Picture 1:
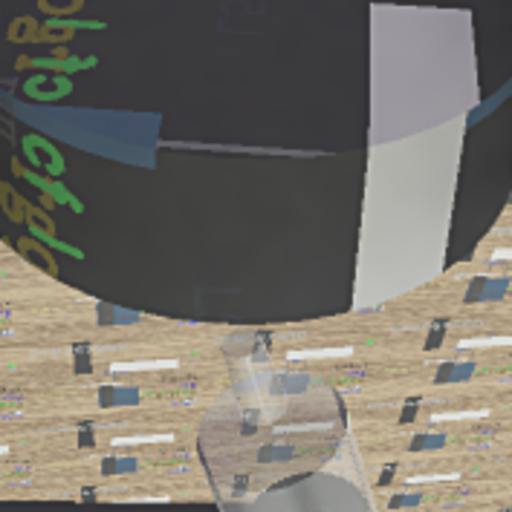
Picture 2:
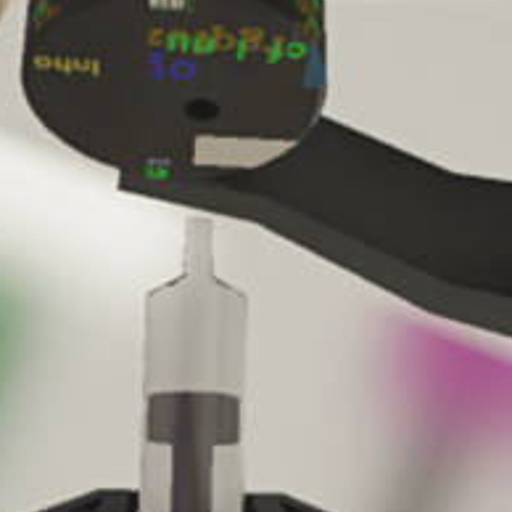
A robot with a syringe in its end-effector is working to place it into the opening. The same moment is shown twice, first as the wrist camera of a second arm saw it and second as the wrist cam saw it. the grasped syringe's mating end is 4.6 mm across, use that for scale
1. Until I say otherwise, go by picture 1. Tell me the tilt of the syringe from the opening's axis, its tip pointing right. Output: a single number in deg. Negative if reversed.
-16
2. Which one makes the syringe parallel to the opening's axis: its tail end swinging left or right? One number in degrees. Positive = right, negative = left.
-16
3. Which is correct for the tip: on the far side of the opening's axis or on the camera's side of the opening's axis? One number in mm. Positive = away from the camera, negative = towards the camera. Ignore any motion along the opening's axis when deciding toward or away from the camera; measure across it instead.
0.0
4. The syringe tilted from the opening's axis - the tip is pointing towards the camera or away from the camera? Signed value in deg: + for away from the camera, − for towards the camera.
1
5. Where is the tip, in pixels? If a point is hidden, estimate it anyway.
(241, 343)
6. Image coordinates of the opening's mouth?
(269, 168)
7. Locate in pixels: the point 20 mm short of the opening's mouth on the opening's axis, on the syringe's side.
(259, 343)
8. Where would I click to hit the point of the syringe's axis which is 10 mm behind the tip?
(268, 419)
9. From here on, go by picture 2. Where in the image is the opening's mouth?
(201, 110)
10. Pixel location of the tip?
(199, 219)
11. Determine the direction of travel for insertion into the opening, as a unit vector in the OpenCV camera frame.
[0.01, -0.90, 0.45]
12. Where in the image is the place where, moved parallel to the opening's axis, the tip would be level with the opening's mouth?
(202, 103)
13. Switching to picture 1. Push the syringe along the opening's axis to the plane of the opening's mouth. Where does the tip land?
(250, 166)
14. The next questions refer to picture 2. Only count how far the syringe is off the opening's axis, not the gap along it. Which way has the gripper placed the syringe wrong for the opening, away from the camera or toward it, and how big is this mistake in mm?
Toward the camera, 1.5 mm.
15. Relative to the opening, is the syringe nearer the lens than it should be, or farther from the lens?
Nearer
